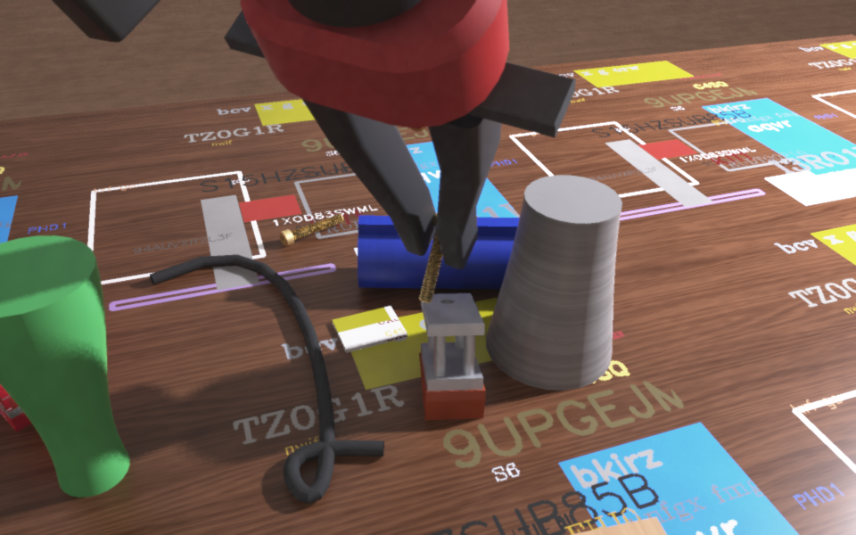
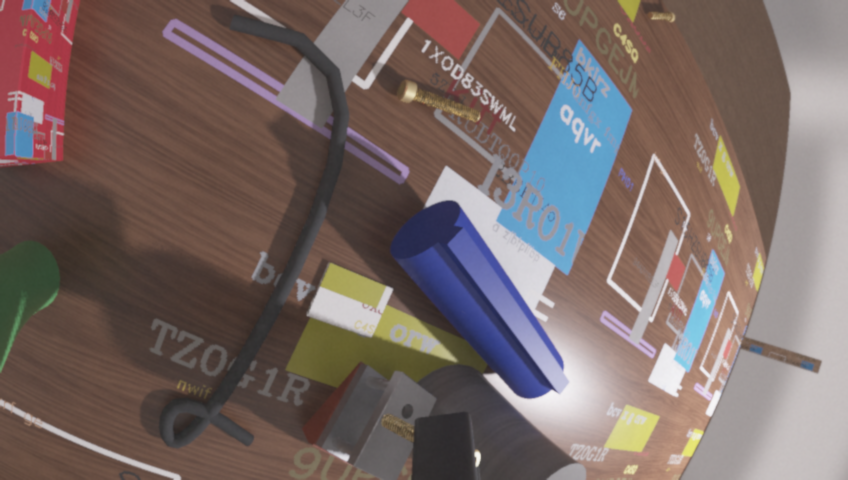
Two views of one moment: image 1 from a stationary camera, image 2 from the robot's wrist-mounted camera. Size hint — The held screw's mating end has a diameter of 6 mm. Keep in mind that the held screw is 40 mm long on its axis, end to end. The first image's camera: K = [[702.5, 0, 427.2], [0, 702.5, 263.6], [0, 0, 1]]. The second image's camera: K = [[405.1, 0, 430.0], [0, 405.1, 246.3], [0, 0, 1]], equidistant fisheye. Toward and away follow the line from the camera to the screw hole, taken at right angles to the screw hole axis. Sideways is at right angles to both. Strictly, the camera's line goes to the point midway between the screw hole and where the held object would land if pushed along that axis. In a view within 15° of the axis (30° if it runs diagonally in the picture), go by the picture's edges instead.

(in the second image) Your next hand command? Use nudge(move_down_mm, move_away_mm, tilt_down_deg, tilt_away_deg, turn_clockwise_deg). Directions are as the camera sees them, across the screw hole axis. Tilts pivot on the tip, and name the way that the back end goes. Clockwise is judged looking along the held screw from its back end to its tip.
nudge(-5.9, 12.3, -8, -11, 0)
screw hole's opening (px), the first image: (447, 301)
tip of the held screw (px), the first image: (425, 300)
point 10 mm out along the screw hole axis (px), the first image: (447, 280)
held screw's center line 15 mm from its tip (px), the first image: (432, 269)
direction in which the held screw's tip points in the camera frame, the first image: [-0.22, 0.92, 0.33]
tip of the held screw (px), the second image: (386, 419)
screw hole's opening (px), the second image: (407, 411)
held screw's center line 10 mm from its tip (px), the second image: (405, 430)
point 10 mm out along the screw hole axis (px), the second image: (424, 416)
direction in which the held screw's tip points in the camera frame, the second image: [-0.76, -0.11, 0.64]
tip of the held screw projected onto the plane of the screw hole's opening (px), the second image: (380, 418)
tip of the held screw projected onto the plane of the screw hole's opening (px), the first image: (425, 307)
